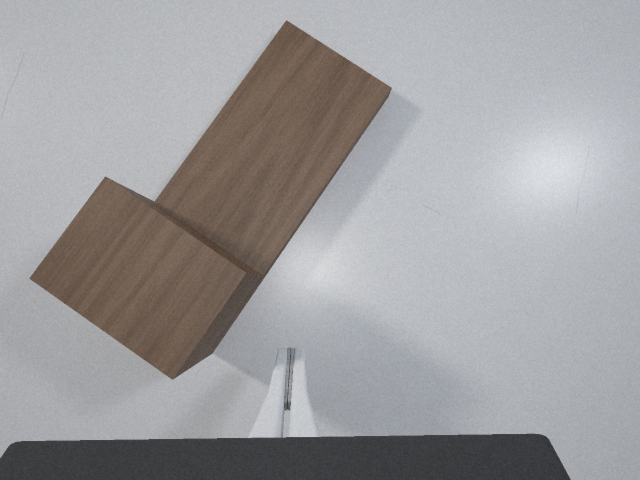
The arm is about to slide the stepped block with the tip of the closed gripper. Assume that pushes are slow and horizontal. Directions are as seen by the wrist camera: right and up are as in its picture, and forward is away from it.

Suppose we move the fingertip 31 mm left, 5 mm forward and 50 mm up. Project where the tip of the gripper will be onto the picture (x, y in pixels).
(212, 219)

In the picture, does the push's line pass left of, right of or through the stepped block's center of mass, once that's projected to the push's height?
Right of it

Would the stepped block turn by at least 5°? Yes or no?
Yes

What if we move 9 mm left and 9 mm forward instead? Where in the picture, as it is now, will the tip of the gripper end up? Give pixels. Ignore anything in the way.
(269, 345)

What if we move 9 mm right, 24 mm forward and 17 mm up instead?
(315, 298)

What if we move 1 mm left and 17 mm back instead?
(285, 364)

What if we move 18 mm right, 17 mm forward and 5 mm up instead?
(338, 328)

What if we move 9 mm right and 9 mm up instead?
(315, 328)

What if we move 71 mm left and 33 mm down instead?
(103, 438)
